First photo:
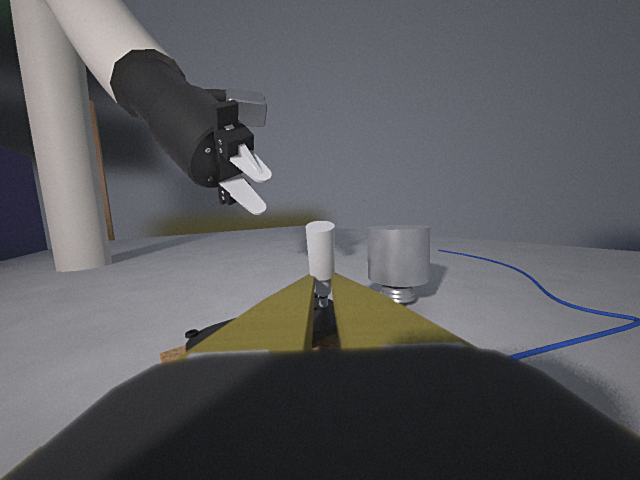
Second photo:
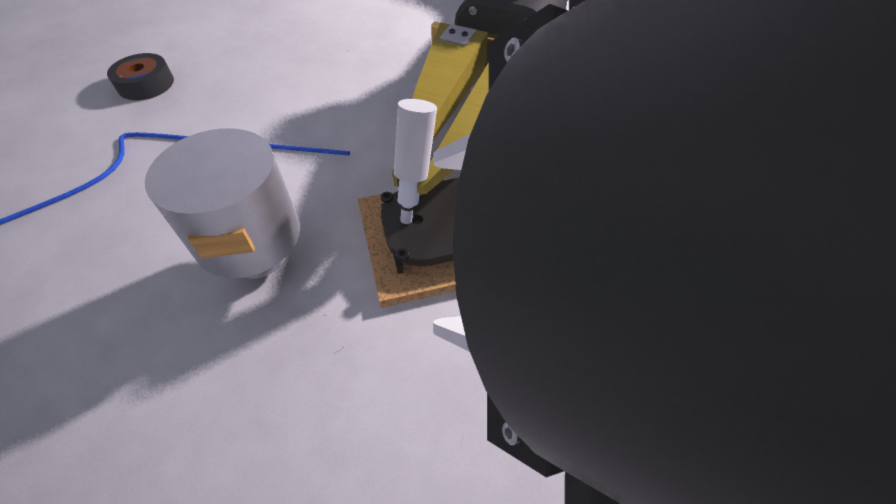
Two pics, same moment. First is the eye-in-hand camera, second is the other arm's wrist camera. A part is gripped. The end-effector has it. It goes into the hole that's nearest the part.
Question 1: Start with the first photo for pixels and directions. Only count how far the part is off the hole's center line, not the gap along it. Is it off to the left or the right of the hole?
right
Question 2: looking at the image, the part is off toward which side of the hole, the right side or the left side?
the right side
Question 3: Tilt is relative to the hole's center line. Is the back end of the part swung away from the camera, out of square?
No
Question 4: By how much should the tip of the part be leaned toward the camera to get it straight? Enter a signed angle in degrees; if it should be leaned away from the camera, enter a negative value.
19°
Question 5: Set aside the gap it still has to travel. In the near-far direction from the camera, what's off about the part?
It's too far from the camera.
